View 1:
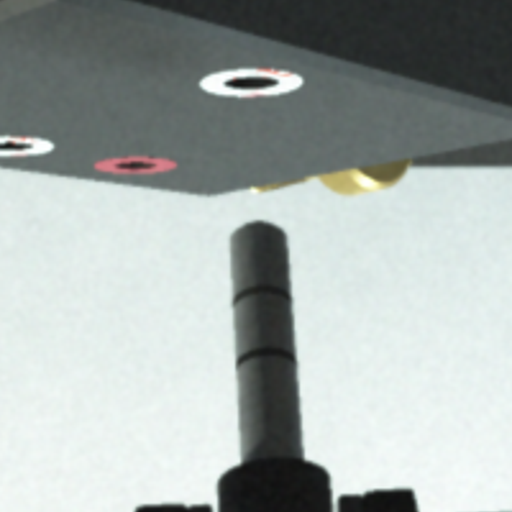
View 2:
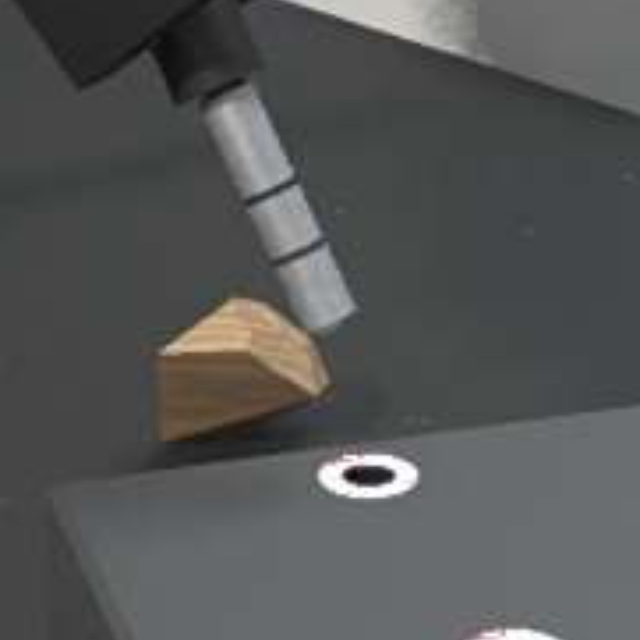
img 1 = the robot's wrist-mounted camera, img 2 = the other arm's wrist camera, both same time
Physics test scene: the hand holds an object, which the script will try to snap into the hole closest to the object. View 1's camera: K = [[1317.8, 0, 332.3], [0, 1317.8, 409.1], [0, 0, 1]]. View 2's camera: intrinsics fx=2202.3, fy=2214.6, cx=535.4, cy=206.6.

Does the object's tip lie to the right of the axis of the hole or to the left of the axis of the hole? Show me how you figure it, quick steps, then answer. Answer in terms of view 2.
Tip at (334, 327), hole at (368, 475)
Gap along the axis ≈ 17.4 mm
Pushed straight in, it lands at (332, 468)
Its miss has a component of 36.3 px to the left
Scale that way ≈ 8.66 px/mm
Offset = 36.3 / 8.66 = 4.2 mm
Answer: Left
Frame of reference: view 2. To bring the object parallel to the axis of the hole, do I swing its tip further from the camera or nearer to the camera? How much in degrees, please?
Further, 14°
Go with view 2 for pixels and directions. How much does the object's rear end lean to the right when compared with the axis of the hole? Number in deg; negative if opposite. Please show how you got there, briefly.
Tip at (334, 327)
30 mm back along its center line: (221, 86)
If it were straight, that would be at (336, 70)
The difference has a component of 117.3 px to the left
At about 9.07 px/mm, that's 117.3 / 9.07 = 12.9 mm
Its rear end leans asin(12.9 / 30) = 25° that way, so its tip points to the right
Answer: -25
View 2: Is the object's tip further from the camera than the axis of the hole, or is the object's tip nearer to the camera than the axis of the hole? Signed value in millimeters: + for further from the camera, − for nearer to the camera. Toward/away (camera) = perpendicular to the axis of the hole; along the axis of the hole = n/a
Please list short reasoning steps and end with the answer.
View 2: tip at (334, 327), hole at (368, 475)
View 1: tip at (258, 232), hole at (251, 82)
Let g be the gap along the axis, d the offset away from view 2's camera, and s the offset to the right in view 2
s ≈ -4.2 mm
In view 2 it looks 16.6 mm out along the axis: 0.91 g + 0.42 d = 16.6
In view 1 it looks 0.1 mm across the axis (right is positive): 0.91 d + 0.41 s = 0.1
Solving: g = 17.3 mm, d = 2.0 mm
Answer: 2.0
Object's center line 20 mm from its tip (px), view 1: (268, 393)
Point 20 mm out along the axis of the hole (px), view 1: (258, 261)
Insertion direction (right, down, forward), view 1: [-0.04, -1.00, 0.00]
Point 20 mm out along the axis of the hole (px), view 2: (371, 312)
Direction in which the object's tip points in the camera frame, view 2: [0.41, 0.91, 0.10]
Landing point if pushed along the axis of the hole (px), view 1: (251, 72)
